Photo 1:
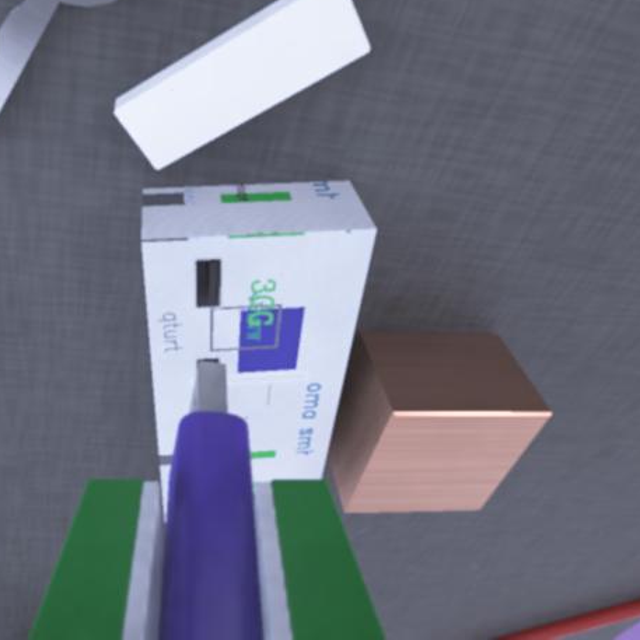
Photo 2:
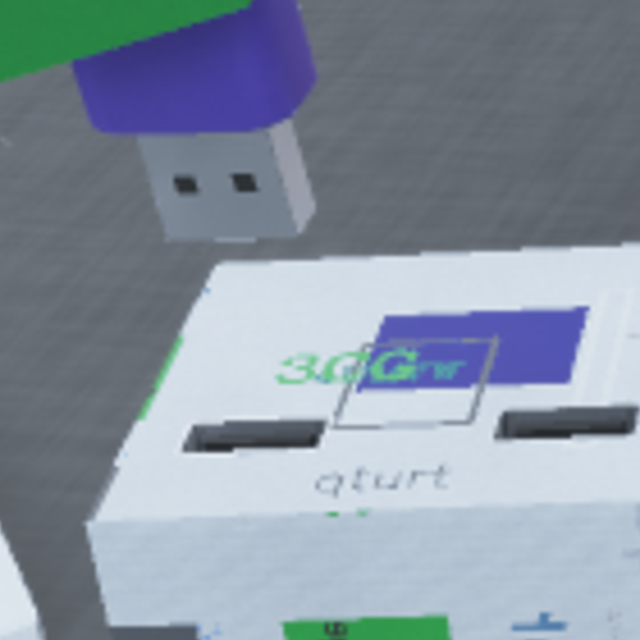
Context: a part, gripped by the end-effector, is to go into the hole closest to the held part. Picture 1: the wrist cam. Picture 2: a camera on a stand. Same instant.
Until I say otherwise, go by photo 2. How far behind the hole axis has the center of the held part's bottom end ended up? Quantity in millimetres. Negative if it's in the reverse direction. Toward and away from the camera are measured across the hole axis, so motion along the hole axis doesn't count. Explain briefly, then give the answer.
Photo 2: tip at (242, 225), hole at (254, 435)
Photo 1: tip at (207, 386), hole at (208, 284)
Let g be the gap along the axis, d the offset away from photo 2's camera, and s the offset to the right in photo 2
s ≈ 2.3 mm
In photo 2 it looks 17.4 mm out along the axis: 0.86 g + 0.51 d = 17.4
In photo 1 it looks -2.3 mm across the axis (right is positive): 0.97 d + 0.23 s = -2.3
Solving: g = 22.0 mm, d = -2.9 mm
Final answer: -2.9

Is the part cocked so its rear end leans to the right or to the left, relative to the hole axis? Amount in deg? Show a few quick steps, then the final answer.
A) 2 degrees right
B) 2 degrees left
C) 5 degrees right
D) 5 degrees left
Tip at (242, 225)
10 mm back along its center line: (212, 124)
If it were straight, that would be at (222, 119)
The difference has a component of 11.1 px to the left
At about 12.44 px/mm, that's 11.1 / 12.44 = 0.9 mm
Its rear end leans asin(0.9 / 10) = 5° that way, so its tip points to the right
Final answer: D

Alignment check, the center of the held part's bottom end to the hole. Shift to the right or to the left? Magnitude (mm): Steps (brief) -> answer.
Tip at (242, 225), hole at (254, 435)
Gap along the axis ≈ 21.9 mm
Pushed straight in, it lands at (284, 446)
Its miss has a component of 26.8 px to the right
Scale that way ≈ 11.73 px/mm
Offset = 26.8 / 11.73 = 2.3 mm
Final answer: 2.3 mm left

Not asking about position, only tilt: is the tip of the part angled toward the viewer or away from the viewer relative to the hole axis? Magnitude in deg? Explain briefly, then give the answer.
If it were straight, the part would be seen about 63° from end-on
It's seen about 60° from end-on
Its rear end leans 63 - 60 = 3° toward the viewer, so its tip points away from the viewer
Final answer: 3 degrees away

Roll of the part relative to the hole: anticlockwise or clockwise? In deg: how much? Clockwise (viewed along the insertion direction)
9 degrees clockwise

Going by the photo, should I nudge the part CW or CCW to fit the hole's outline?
Nudge it 9° CCW.

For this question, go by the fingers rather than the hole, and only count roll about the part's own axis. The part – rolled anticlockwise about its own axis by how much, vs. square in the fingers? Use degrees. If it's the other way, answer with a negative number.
-9
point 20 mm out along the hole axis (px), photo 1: (218, 364)
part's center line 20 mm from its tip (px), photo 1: (207, 502)
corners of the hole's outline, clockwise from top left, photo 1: (195, 259), (221, 258), (220, 306), (196, 307)
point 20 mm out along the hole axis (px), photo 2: (216, 236)
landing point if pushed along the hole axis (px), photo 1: (198, 296)

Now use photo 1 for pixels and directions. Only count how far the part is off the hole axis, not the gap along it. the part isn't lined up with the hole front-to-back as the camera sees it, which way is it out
back, away from the camera

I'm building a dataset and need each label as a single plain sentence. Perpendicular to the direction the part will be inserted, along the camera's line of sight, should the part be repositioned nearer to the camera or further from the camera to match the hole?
It should be repositioned nearer to the camera.

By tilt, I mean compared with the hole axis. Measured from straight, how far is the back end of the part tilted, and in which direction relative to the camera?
4°, toward the camera

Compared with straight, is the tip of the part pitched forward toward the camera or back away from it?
The tip is pitched back away from the camera.

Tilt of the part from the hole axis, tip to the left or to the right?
right
